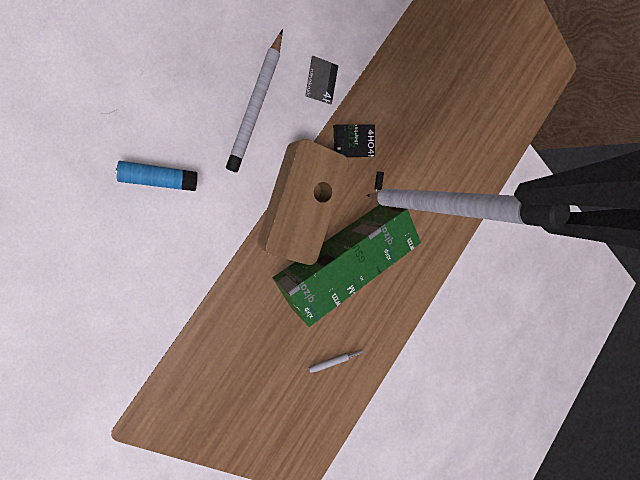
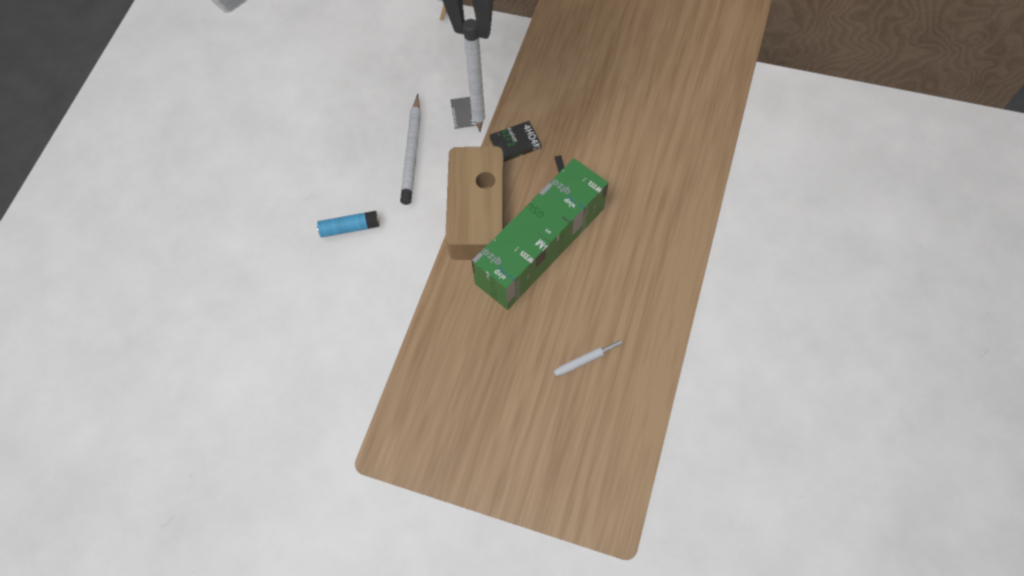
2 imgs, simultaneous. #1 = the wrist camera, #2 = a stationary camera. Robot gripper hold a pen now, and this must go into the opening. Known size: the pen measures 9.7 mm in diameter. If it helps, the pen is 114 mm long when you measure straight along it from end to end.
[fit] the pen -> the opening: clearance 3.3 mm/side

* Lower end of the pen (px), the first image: [367, 195]
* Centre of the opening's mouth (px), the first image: [323, 192]
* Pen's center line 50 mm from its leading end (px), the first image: [422, 200]
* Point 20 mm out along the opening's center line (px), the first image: [334, 193]
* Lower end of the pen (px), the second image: [480, 131]
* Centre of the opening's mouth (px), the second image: [485, 180]
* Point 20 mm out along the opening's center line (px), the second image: [484, 167]
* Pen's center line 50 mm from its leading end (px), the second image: [476, 89]
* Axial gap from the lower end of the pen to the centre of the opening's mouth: 66.7 mm
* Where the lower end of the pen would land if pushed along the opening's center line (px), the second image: [484, 179]
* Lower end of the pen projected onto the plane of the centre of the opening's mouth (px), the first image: [322, 191]

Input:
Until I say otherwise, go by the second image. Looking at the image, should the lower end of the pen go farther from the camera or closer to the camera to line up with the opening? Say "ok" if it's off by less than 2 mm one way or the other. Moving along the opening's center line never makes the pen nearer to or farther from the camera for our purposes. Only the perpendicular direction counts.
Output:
ok
